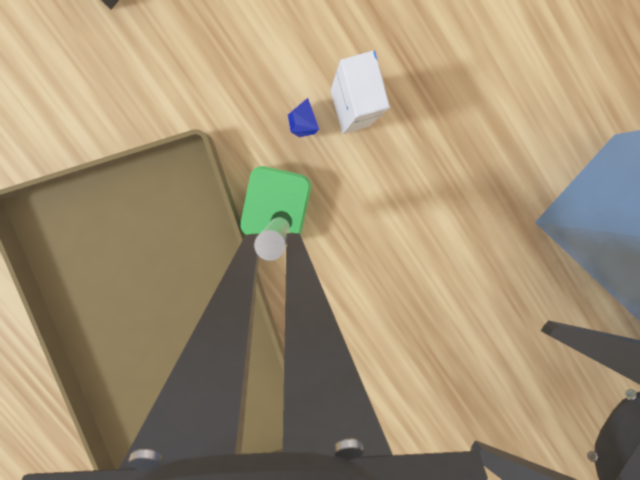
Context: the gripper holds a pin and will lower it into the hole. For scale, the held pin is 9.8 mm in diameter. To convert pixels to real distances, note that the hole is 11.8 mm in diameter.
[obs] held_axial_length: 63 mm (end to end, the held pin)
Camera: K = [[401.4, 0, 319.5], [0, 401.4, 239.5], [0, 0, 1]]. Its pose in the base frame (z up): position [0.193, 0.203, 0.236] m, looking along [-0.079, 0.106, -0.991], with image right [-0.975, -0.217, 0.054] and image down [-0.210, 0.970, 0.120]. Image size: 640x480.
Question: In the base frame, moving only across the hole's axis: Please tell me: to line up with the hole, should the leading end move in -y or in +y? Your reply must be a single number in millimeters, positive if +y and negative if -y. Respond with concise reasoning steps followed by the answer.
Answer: Move right ≈ 0.0 mm, along [-0.98, -0.22, 0.00]
Move down in the image ≈ -0.7 mm, along [-0.22, 0.98, 0.00]
y: 0.0 × -0.22 + -0.7 × 0.98 = -0.7 mm
=> -0.7

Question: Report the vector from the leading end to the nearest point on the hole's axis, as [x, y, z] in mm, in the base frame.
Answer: [0.1, -0.7, 0.0]

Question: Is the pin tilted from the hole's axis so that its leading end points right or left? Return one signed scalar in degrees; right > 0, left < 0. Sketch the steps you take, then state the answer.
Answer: Leading end at (279, 227)
50 mm back along its center line: (272, 240)
If it were straight, that would be at (272, 240)
The difference has a component of 0.2 px left
At about 2.85 px/mm, that's 0.2 / 2.85 = 0.1 mm
Its rear end leans asin(0.1 / 50) = 0° that way
=> 0

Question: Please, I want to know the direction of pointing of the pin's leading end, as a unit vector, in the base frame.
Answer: [0.00, 0.00, -1.00]

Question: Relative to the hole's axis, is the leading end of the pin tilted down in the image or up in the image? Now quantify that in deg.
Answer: 0 degrees

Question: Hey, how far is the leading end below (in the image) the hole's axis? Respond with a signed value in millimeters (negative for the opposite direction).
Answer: 0.7
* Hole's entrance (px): (281, 221)
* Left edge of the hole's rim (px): (270, 221)
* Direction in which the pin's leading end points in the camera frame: [-0.05, -0.12, 0.99]
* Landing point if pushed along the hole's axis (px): (281, 223)
